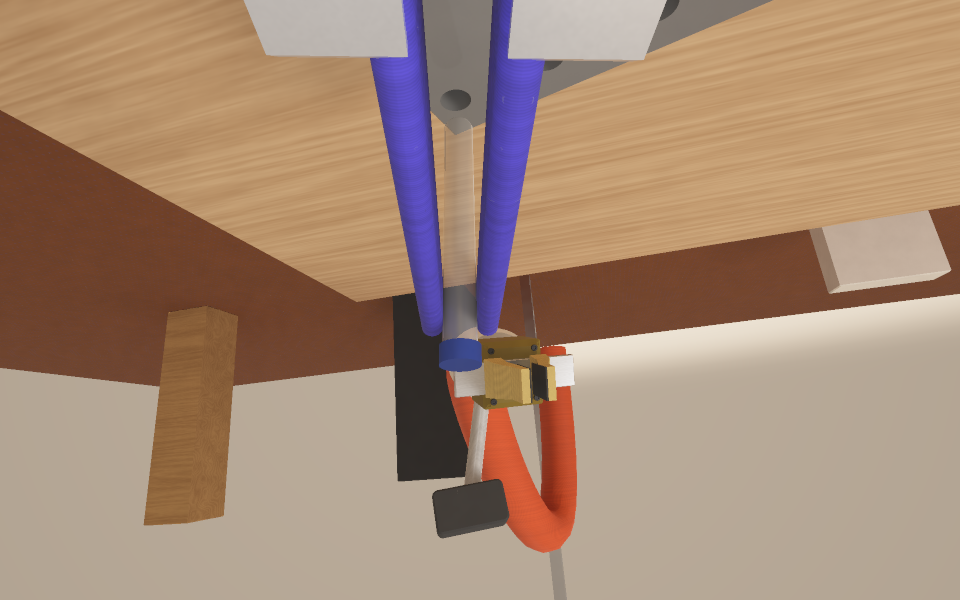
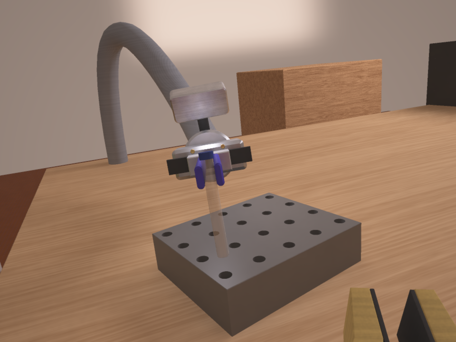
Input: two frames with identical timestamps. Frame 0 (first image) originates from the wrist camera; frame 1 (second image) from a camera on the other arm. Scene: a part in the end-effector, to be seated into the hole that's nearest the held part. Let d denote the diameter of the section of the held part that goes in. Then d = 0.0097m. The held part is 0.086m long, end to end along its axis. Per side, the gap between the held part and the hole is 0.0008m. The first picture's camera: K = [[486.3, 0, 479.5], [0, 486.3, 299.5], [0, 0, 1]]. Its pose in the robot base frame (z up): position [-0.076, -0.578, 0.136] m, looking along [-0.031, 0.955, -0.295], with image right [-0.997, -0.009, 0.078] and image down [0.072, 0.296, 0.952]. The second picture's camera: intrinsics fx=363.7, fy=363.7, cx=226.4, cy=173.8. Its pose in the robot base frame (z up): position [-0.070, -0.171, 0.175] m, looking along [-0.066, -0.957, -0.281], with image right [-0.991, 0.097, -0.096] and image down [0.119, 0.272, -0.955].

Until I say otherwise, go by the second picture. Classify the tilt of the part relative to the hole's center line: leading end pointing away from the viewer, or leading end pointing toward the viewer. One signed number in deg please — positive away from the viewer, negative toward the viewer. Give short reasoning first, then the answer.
If it were straight, the part would be seen about 61° from end-on
It's seen about 69° from end-on
Its back end leans 69 - 61 = 8° away from the viewer, so its leading end points toward the viewer
=> -8
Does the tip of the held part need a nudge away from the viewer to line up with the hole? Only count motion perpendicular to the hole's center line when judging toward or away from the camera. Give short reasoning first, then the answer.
The second picture: leading end at x=223, y=255, hole at x=225, y=275
The first picture: leading end at x=458, y=126, hole at x=455, y=100
Let g be the gap along the axis, d the offset away from the second picture's camera, and s the offset to the right in the second picture
s ≈ 0.1 mm
In the second picture it looks 15.1 mm out along the axis: 0.85 g + 0.53 d = 15.1
In the first picture it looks 8.3 mm out along the axis: 0.77 g - 0.64 d + 0.03 s = 8.3
Solving: g = 14.8 mm, d = 4.8 mm
=> No
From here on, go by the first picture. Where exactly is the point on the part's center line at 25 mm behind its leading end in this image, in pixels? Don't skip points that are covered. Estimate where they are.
x=458, y=184
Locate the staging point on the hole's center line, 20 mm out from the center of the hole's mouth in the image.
x=459, y=148
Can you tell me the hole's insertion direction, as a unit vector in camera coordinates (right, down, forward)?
[-0.08, -0.95, 0.29]
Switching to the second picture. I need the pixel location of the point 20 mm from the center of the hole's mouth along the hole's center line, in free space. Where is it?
x=222, y=252
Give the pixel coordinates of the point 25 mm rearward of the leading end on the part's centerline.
x=218, y=226
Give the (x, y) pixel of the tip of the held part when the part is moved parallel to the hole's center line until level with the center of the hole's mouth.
x=225, y=271
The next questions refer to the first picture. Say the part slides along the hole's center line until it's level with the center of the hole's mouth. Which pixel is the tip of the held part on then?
x=455, y=91
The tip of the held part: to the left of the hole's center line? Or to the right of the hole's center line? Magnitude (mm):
0.3 mm right
